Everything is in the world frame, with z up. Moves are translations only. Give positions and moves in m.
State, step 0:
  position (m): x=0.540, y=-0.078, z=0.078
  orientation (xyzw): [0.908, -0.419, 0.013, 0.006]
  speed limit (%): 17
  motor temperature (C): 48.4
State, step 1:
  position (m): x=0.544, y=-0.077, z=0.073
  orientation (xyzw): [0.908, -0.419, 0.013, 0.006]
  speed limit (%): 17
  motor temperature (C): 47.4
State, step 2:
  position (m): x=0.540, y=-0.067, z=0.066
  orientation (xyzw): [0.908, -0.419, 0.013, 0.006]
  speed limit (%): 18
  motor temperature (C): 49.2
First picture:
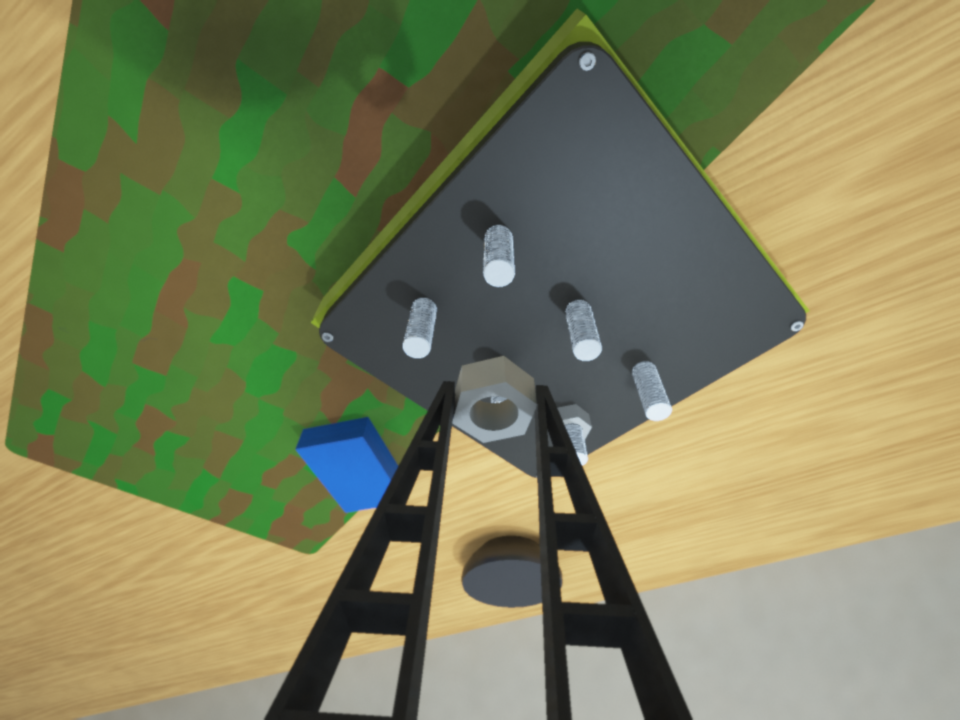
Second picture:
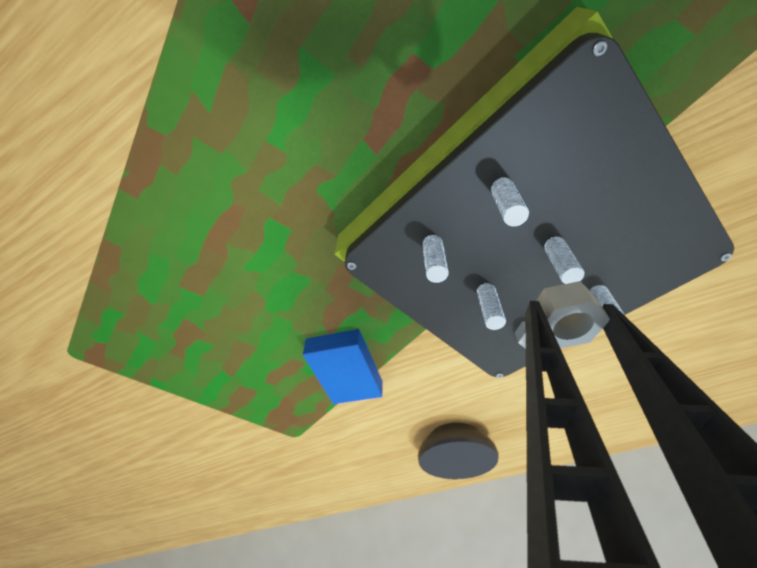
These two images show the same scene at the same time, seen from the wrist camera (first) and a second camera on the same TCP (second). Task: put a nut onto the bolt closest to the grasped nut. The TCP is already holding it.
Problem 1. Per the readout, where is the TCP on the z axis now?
0.066
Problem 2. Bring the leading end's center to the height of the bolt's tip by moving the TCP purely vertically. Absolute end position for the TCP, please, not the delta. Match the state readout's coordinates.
x=0.540, y=-0.067, z=0.011
